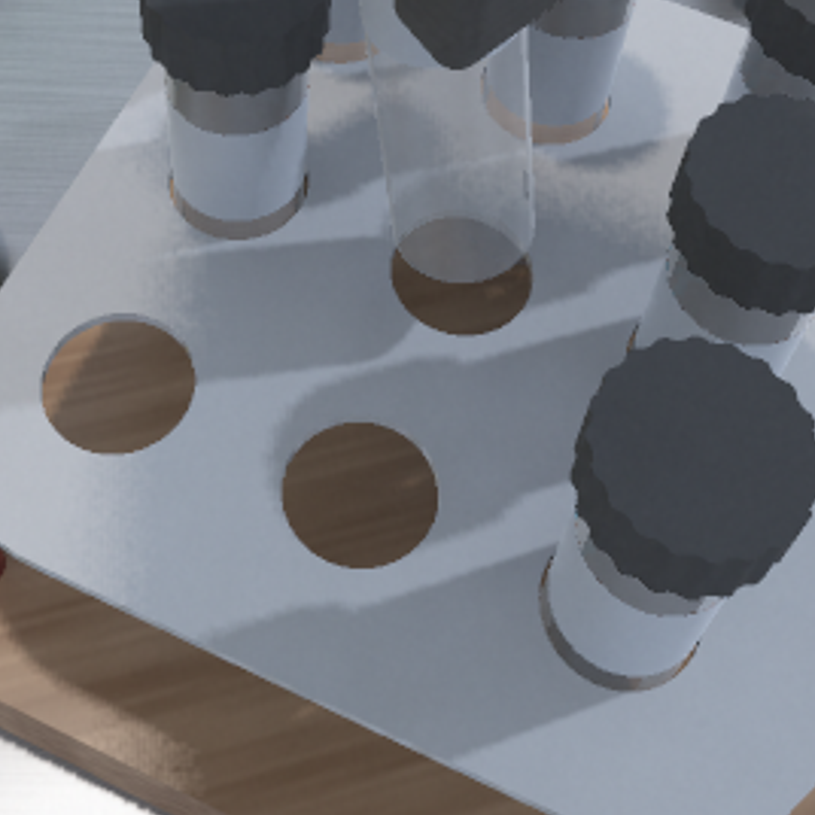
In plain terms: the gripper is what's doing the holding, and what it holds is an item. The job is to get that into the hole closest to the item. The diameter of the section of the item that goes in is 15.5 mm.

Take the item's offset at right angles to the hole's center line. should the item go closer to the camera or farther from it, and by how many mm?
farther from the camera, 0.9 mm

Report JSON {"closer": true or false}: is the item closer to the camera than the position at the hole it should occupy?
{"closer": true}

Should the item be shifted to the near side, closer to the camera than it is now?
No

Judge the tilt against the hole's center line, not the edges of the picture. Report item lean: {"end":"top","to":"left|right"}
{"end":"top","to":"left"}

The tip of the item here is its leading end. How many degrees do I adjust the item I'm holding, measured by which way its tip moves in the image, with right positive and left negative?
-10°

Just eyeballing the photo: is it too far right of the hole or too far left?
It's too far left.

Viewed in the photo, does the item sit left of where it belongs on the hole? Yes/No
Yes

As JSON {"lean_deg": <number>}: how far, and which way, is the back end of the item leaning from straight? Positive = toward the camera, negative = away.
{"lean_deg": -4}

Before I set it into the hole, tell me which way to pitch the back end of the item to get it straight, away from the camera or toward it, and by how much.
Toward the camera by 4°
